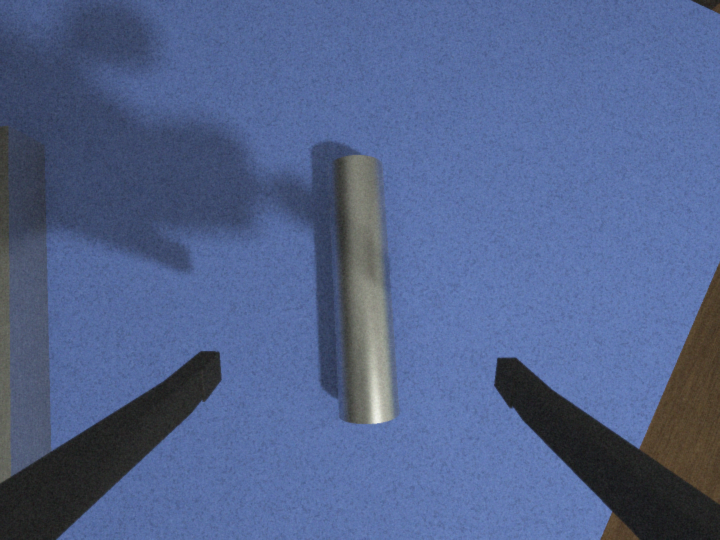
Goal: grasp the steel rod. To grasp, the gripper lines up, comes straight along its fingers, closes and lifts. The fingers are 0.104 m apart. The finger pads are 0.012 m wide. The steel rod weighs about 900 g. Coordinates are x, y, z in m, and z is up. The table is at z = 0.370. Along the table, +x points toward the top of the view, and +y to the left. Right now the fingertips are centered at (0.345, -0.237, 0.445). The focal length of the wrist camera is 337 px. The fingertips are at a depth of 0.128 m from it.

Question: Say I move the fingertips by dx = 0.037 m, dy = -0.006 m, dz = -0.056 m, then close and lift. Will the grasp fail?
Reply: No

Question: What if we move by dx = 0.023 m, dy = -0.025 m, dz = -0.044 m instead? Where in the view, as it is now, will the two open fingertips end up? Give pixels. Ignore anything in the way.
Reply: (305, 306) and (506, 311)

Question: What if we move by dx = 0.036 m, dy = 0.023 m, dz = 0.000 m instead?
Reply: (168, 270) and (432, 276)

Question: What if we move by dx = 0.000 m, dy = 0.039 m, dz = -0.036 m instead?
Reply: (170, 354) and (386, 359)

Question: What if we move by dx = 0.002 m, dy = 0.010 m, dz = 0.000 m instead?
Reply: (194, 359) and (468, 365)
